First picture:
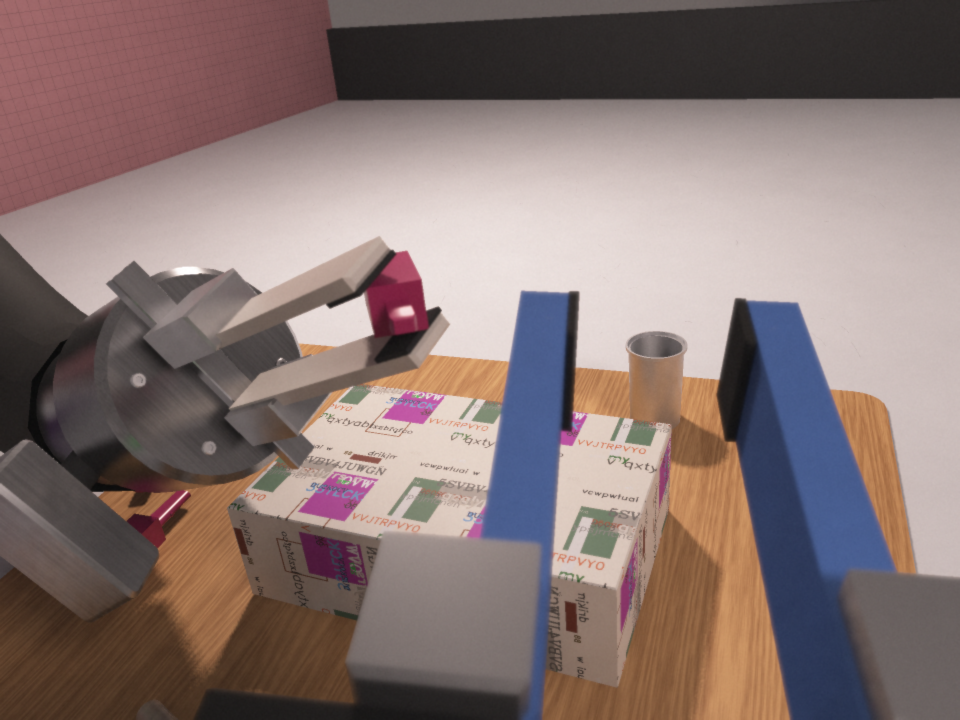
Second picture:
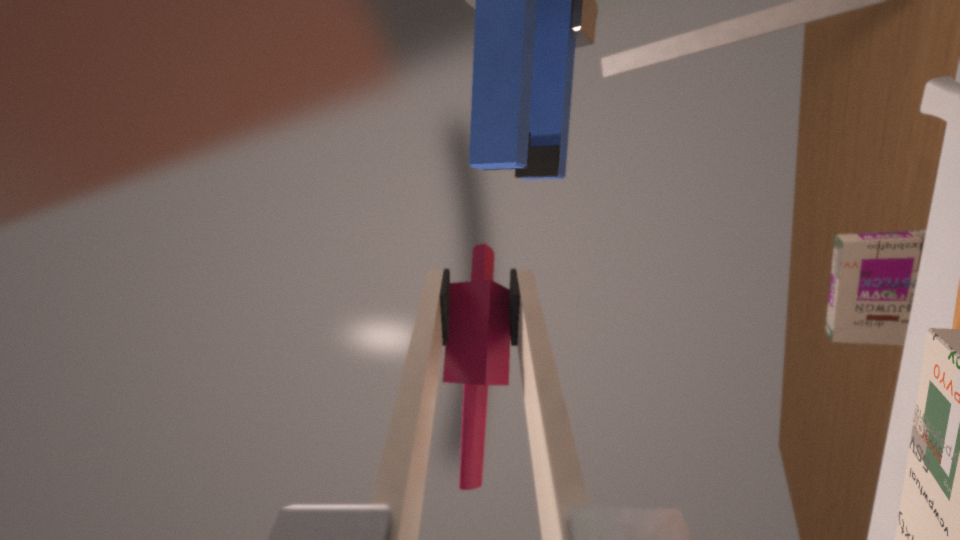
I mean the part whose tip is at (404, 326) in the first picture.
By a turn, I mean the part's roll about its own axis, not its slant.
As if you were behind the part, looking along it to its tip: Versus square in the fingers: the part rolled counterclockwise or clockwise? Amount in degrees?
30° counterclockwise

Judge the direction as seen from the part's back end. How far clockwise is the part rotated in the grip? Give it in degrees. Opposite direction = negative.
-30
